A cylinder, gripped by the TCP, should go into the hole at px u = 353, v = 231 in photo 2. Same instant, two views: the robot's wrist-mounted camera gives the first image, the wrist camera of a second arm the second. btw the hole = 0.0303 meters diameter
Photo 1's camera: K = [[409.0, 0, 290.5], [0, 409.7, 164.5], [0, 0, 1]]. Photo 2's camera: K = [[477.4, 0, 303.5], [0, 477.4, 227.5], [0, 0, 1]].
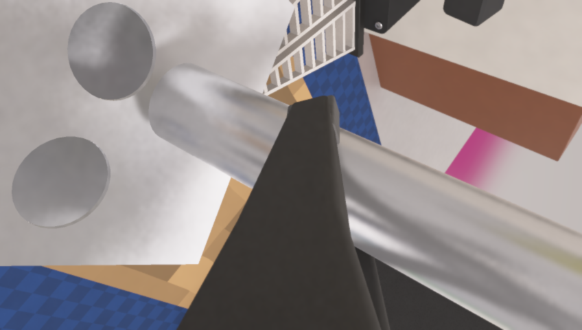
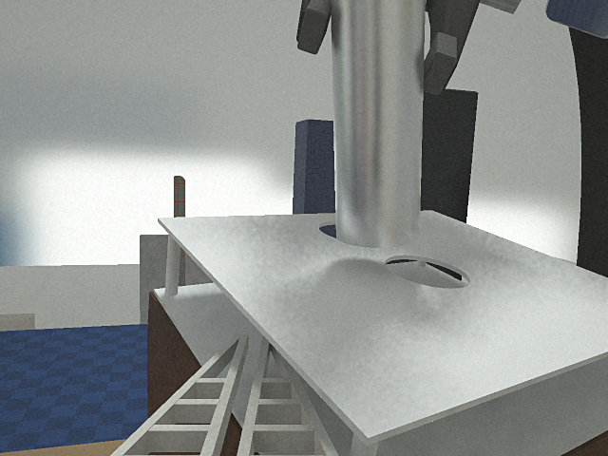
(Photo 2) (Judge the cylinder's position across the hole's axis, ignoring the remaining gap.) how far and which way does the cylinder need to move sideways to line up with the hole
9.2 mm left
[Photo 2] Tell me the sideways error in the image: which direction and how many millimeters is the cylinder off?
Right, 9.2 mm
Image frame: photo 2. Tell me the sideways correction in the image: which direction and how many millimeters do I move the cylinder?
Left, 9.2 mm
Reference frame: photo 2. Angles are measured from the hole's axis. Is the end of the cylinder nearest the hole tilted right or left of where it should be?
right
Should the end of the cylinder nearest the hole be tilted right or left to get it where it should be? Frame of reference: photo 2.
left
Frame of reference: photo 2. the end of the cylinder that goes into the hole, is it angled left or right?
right
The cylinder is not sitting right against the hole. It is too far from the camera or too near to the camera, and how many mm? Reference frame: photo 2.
Too near to the camera, by 41.8 mm.
